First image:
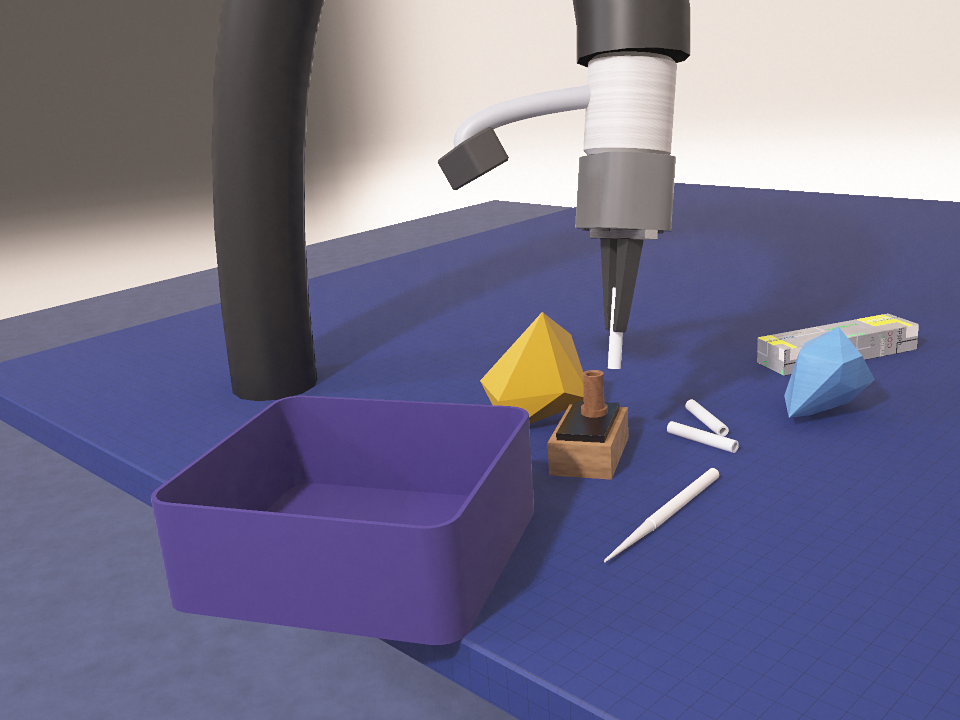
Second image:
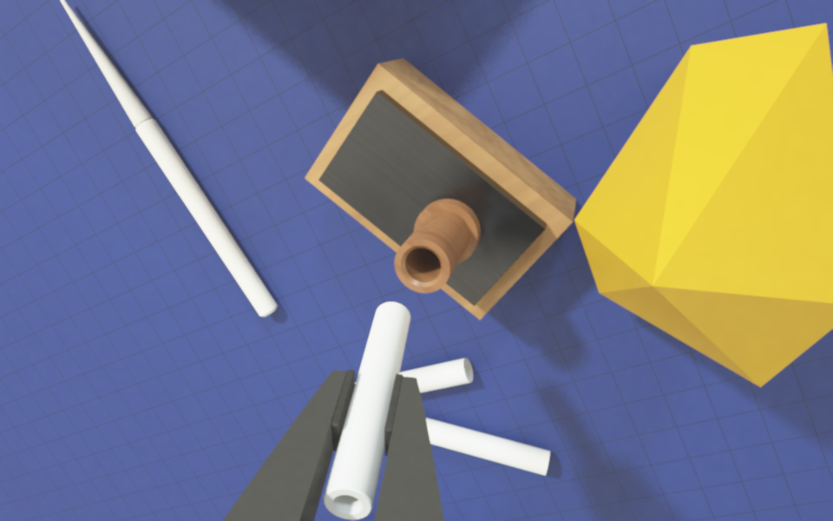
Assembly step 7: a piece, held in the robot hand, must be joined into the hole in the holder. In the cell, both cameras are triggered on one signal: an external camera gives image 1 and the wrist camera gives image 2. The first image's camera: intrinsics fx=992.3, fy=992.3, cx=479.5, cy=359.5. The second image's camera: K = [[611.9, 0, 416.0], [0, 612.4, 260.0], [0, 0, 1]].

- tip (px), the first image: [614, 368]
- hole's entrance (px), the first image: [593, 373]
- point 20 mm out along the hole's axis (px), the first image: [592, 344]
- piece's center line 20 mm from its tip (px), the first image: [616, 337]
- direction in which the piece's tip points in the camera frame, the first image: [-0.05, 0.99, 0.11]
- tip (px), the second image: [393, 316]
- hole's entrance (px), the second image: [421, 266]
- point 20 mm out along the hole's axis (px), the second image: [395, 302]
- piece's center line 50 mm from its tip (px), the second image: [350, 494]
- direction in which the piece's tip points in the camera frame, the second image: [0.11, -0.53, 0.84]
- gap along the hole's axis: 3.3 mm
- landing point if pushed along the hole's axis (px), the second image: [397, 310]
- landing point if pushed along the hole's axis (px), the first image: [614, 373]
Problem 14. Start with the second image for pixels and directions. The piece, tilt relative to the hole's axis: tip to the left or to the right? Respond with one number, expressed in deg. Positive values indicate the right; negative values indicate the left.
-9
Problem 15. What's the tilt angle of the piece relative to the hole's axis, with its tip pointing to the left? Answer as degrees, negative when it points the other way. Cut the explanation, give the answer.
9
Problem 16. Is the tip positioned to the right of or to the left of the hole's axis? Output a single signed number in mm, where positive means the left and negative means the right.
6.2
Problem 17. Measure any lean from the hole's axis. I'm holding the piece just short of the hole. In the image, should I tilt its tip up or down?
Down
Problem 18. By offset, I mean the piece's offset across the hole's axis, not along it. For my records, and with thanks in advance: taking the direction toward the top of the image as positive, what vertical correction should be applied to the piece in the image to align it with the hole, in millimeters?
+12.3 mm
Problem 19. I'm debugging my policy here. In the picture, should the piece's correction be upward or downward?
Upward
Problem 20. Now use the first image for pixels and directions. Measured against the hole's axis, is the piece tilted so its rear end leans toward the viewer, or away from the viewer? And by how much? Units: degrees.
away, 13°
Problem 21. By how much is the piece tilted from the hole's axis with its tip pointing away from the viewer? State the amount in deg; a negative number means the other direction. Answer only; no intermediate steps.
-13
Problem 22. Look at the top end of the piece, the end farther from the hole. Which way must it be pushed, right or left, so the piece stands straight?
Left
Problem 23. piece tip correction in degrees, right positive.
5
